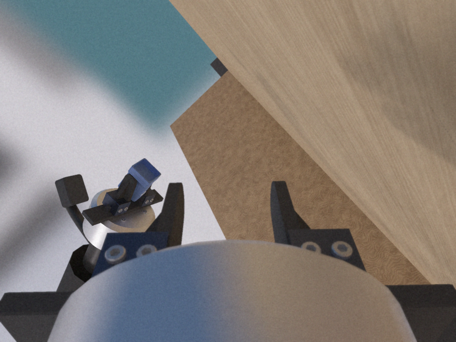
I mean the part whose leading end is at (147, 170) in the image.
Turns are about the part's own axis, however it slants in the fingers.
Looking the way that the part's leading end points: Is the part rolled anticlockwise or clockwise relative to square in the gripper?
clockwise

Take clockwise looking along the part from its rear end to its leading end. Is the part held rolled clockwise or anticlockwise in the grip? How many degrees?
clockwise, 17°

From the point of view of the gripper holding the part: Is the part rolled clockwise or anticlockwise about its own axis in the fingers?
clockwise
